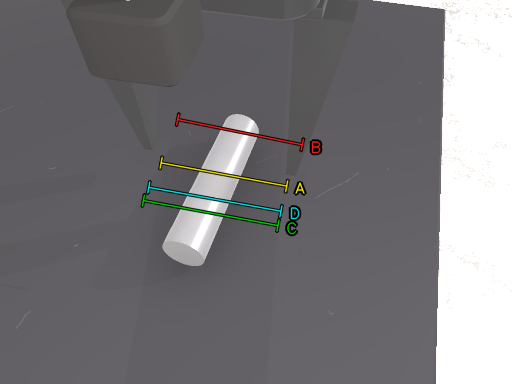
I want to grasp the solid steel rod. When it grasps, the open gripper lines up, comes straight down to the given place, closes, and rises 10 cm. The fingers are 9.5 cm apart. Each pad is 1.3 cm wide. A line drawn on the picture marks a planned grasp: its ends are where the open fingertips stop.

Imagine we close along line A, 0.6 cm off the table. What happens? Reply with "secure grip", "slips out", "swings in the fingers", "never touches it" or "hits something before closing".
secure grip
